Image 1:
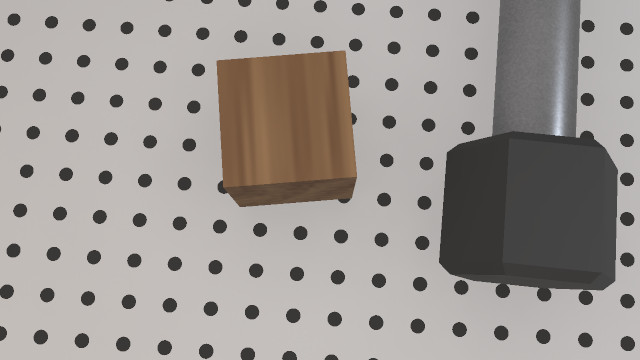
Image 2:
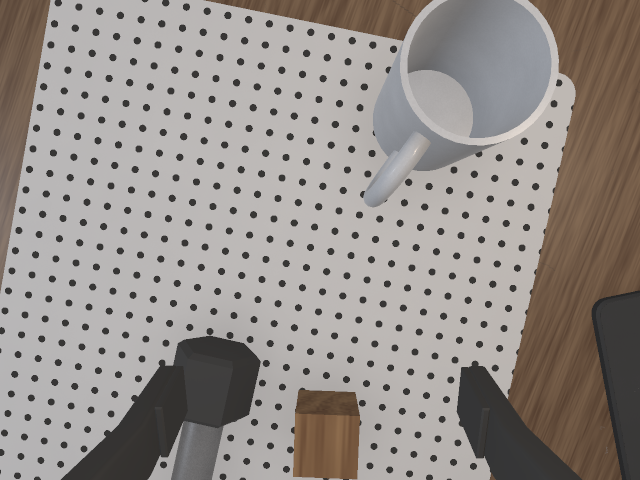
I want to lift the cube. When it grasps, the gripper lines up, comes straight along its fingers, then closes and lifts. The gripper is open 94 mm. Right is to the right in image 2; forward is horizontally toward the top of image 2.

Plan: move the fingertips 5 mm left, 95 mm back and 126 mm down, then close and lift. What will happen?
A finger catches its edge, and pushes it aside.

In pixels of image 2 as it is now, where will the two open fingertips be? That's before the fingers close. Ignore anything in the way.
(238, 464) and (388, 465)

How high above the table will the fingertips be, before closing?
13 mm
